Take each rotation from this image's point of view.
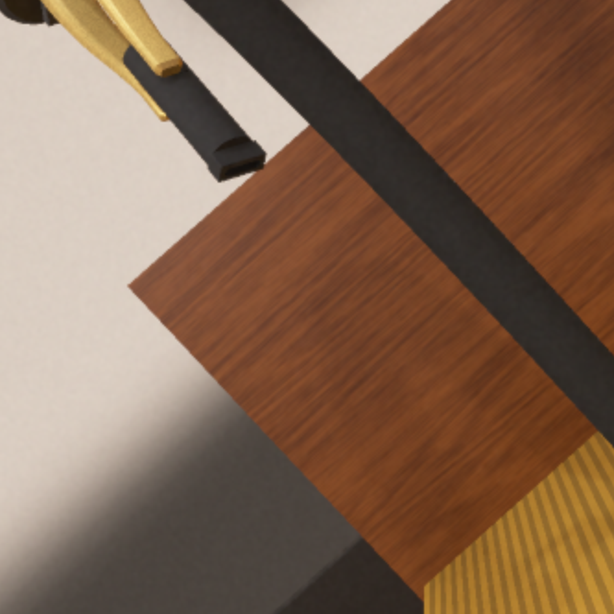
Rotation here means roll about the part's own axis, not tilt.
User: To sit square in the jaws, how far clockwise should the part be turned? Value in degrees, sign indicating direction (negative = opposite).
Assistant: -9
